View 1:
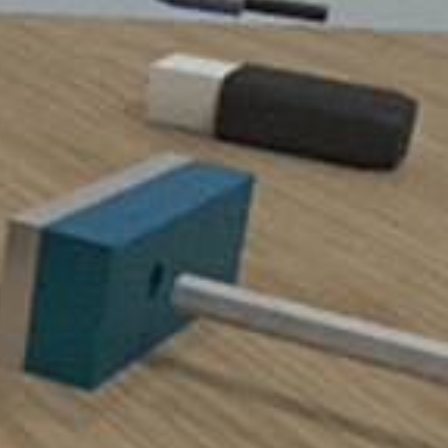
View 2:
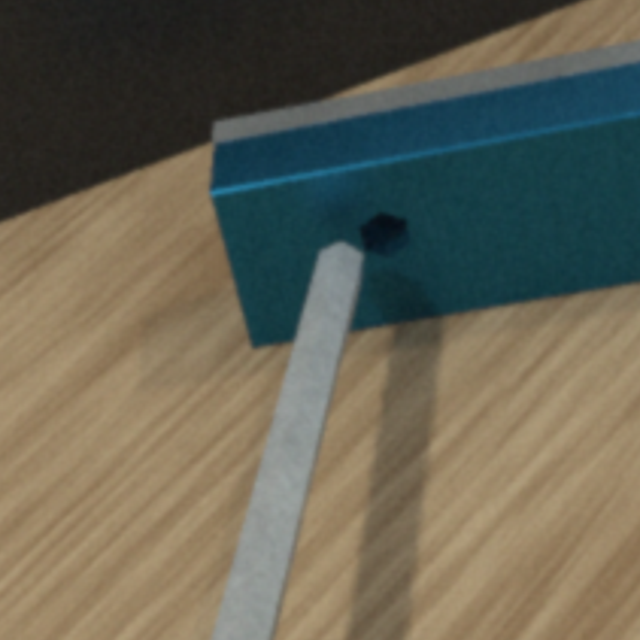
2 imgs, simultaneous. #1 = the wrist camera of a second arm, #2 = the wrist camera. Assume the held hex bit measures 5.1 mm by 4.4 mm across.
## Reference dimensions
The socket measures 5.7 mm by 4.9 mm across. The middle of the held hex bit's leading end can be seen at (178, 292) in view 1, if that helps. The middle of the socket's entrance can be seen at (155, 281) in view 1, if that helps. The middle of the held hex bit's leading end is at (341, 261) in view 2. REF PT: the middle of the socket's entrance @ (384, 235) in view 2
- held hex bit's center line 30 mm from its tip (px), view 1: (389, 349)
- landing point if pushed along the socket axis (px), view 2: (341, 235)

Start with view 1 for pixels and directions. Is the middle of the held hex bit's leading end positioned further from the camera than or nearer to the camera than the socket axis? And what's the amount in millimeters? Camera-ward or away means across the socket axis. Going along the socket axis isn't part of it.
nearer, 4.5 mm

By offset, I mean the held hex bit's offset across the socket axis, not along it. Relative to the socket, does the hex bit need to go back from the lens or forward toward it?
Back from the lens, 4.5 mm.
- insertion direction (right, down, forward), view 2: [0.04, -0.66, 0.75]
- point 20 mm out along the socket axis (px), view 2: (390, 344)
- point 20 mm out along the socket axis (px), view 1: (293, 318)

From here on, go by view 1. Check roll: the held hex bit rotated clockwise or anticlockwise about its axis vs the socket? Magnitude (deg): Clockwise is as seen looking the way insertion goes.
clockwise, 12 deg
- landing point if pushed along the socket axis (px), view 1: (143, 282)
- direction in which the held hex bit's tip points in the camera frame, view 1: [-0.82, -0.29, 0.50]

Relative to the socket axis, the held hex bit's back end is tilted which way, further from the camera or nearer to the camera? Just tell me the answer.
nearer

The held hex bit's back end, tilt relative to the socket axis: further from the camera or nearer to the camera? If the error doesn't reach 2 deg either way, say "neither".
nearer
